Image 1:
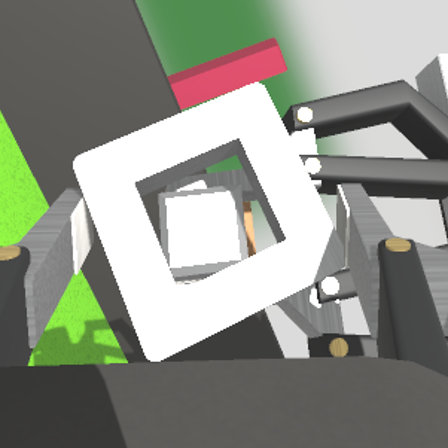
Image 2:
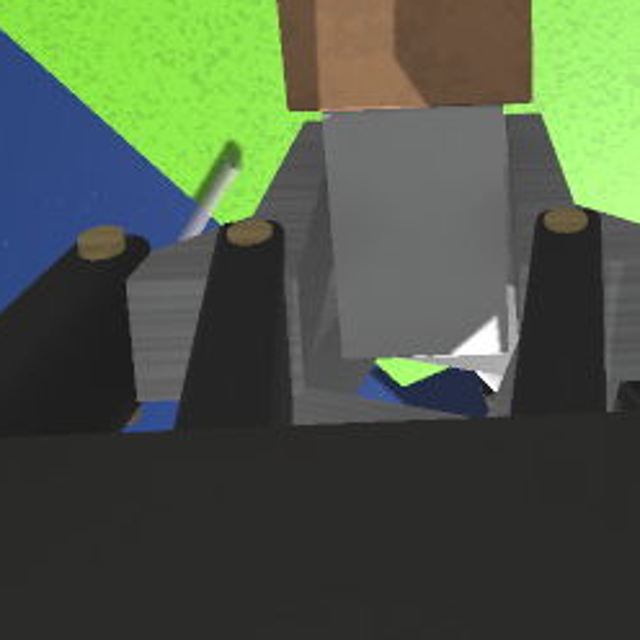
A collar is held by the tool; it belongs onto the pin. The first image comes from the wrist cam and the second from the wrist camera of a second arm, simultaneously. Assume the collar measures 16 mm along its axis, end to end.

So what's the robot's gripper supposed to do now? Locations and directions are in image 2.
Swing the collar's rear end 2° further from the camera, pivoting on its leading end. Roll it 19° clockwise, as seen from its rear end. Move the collar 1.9 mm further from the camera. Then push it straight on.

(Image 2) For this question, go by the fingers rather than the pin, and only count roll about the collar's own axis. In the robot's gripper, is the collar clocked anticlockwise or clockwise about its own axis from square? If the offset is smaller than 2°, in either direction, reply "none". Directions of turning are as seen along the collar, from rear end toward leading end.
Anticlockwise
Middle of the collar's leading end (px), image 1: [210, 222]
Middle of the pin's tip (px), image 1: [202, 228]
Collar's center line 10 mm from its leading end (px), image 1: [210, 215]
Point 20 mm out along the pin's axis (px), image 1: [197, 212]
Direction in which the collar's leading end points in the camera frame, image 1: [-0.10, 0.36, 0.93]
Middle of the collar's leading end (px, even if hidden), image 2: [422, 334]
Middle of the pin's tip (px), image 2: [428, 312]
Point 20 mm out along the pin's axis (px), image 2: [434, 427]
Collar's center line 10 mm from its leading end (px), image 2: [427, 395]
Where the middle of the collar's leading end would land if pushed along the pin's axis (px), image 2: [421, 322]
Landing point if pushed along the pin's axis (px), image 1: [210, 224]

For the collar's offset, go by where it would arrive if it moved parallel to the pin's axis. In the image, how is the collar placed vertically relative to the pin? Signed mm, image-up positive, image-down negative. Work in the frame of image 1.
+1.1 mm

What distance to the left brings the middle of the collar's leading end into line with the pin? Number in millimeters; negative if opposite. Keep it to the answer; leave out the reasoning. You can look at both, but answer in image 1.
1.9
